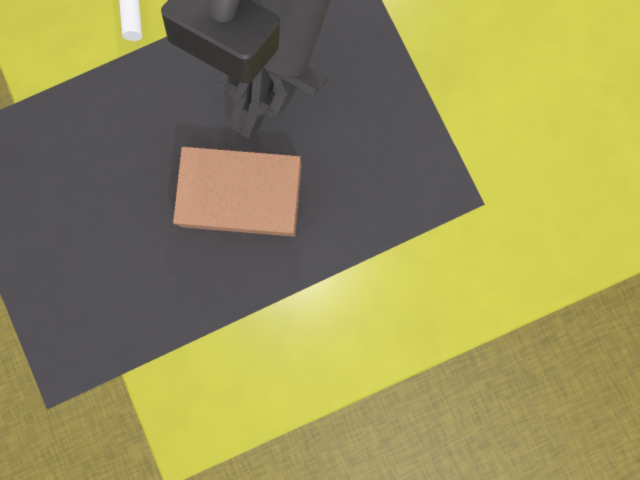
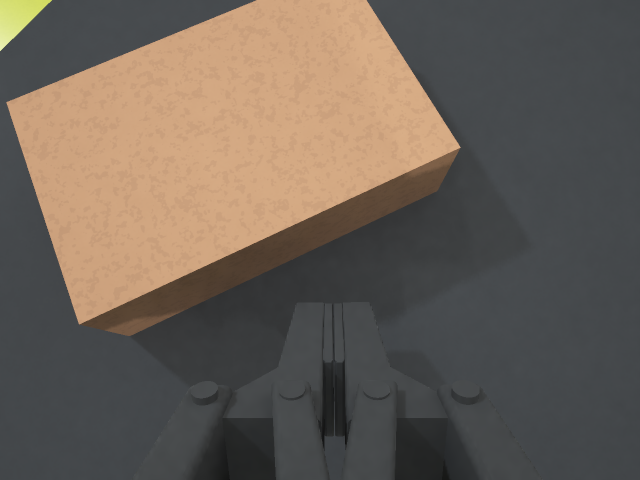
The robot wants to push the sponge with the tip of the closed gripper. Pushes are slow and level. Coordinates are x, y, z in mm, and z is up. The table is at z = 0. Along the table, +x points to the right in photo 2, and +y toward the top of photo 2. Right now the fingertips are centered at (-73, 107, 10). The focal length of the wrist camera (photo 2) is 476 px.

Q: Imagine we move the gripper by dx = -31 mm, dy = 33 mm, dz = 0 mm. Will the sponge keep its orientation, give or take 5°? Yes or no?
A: No
